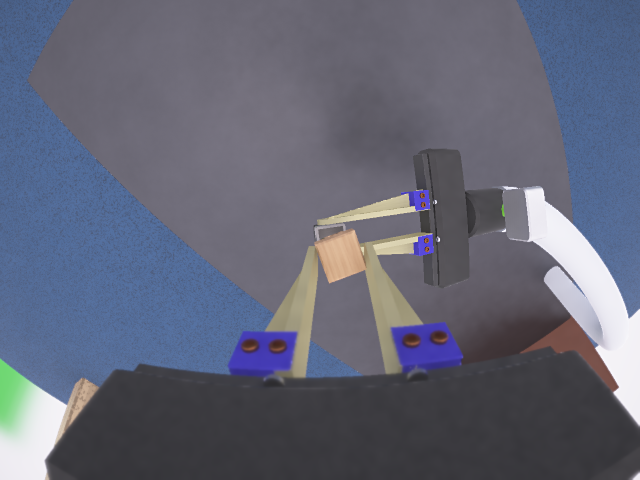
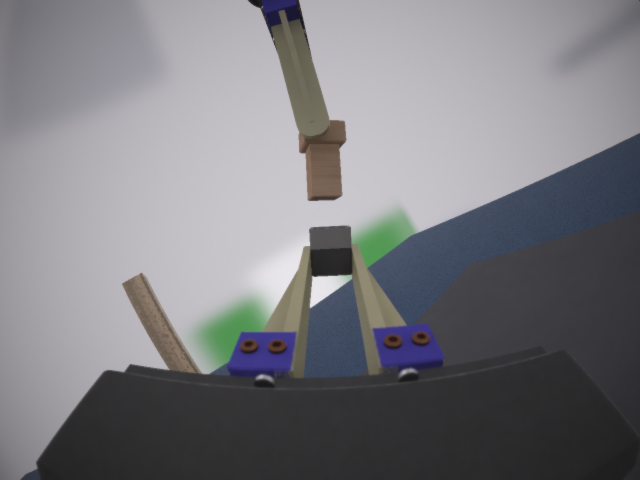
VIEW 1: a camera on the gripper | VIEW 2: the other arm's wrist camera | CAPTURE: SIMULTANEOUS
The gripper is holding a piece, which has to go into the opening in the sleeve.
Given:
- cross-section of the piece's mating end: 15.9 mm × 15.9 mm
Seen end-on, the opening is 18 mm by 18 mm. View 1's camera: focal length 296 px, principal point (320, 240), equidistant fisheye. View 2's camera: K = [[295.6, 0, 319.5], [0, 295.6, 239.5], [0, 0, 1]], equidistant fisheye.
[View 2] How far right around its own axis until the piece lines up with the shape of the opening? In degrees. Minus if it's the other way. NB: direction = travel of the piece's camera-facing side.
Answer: -13
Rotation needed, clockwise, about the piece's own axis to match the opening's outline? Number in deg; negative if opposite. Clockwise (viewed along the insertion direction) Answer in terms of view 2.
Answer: 13
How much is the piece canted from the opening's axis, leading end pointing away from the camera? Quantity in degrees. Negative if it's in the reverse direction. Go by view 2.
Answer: -5
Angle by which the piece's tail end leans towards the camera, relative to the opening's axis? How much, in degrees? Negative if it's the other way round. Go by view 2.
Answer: -5
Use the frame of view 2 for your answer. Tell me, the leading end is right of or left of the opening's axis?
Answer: left
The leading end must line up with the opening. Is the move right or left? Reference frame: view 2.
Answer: right
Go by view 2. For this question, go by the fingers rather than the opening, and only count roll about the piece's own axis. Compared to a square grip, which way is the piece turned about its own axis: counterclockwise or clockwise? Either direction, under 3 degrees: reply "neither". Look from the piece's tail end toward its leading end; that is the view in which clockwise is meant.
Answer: counterclockwise
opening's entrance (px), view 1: (332, 240)
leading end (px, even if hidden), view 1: (335, 245)
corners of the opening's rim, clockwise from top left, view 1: (318, 229), (342, 225), (345, 250), (321, 254)
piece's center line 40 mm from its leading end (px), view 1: (341, 256)
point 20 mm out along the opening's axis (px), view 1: (336, 243)
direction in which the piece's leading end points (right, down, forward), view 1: [-0.03, -0.12, 0.99]
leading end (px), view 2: (324, 198)
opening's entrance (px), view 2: (329, 227)
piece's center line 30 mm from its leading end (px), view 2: (321, 146)
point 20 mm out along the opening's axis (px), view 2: (327, 190)
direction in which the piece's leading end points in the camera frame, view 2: [0.05, 1.00, 0.01]
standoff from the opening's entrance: 15.5 mm
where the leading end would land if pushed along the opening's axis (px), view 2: (325, 227)
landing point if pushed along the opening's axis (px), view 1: (332, 243)
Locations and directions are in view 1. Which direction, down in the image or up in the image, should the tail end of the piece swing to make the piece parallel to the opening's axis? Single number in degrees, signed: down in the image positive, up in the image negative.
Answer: -1
